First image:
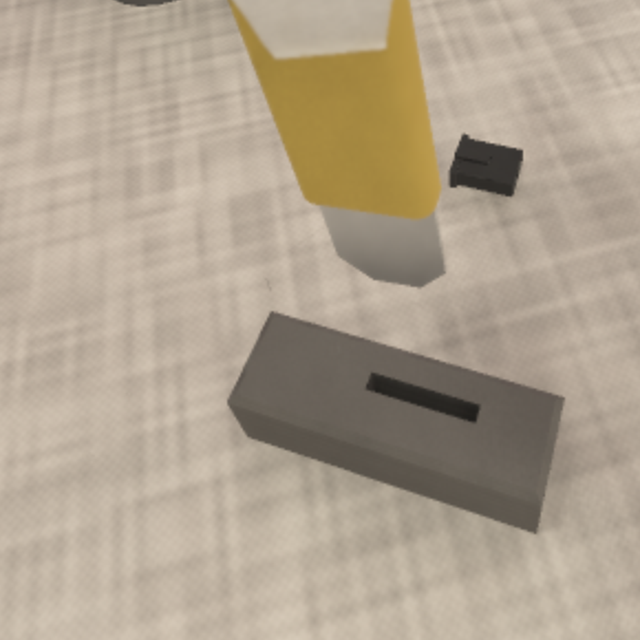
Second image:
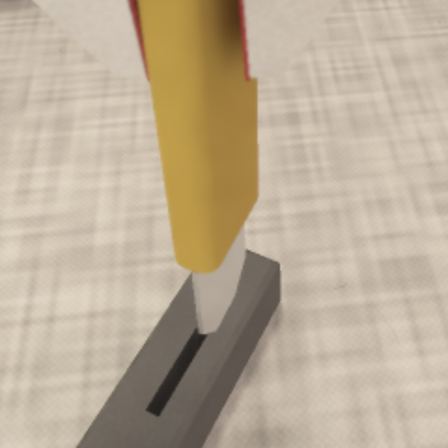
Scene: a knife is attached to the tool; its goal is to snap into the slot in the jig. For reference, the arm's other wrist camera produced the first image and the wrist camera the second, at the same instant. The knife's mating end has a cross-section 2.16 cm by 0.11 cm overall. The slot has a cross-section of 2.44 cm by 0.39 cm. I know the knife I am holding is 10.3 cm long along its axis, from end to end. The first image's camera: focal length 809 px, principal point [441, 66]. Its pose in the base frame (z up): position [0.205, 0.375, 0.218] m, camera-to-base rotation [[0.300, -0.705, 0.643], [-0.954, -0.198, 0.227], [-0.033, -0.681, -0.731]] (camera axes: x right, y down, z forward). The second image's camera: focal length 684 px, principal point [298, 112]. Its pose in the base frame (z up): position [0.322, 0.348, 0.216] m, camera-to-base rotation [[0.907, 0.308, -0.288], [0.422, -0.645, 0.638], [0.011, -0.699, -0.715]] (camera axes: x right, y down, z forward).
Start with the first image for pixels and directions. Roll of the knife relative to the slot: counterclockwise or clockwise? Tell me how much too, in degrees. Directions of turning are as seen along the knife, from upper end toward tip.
4° counterclockwise
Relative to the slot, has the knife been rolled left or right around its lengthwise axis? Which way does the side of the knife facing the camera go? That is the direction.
Right
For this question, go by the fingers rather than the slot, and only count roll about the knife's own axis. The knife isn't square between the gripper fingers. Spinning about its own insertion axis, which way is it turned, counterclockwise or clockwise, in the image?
clockwise
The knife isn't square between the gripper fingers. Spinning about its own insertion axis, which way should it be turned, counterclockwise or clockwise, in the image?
counterclockwise
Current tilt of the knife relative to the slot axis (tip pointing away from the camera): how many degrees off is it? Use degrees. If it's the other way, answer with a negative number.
-1
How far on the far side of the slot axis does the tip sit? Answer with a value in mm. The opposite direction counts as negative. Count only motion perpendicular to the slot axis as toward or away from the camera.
13.3
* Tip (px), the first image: [397, 282]
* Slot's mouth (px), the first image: [422, 397]
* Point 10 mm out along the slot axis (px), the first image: [419, 378]
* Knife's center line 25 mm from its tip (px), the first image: [377, 212]
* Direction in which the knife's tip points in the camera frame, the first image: [0.10, 0.69, 0.72]
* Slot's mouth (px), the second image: [178, 369]
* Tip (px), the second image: [224, 312]
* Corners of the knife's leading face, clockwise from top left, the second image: [232, 294], [234, 295], [216, 330], [214, 329]
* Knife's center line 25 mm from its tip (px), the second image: [220, 245]
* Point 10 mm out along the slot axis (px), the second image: [174, 351]
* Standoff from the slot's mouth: 25.6 mm
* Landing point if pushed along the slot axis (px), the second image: [231, 361]
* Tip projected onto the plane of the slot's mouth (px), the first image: [405, 338]
